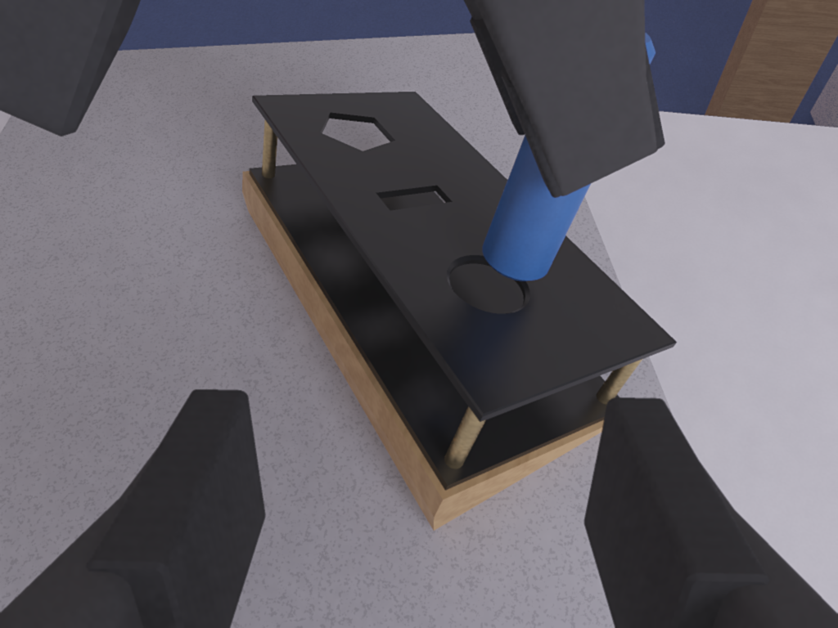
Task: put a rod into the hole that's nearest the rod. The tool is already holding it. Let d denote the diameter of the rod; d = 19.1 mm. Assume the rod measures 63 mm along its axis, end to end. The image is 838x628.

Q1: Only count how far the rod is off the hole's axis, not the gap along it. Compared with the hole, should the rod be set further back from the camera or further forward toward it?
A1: Further forward
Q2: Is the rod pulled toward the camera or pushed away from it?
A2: pushed
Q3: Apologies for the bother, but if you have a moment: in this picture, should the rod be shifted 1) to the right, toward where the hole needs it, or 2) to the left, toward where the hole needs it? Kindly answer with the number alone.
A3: 2
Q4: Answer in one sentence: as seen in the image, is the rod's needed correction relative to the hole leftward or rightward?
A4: Its needed correction is leftward.
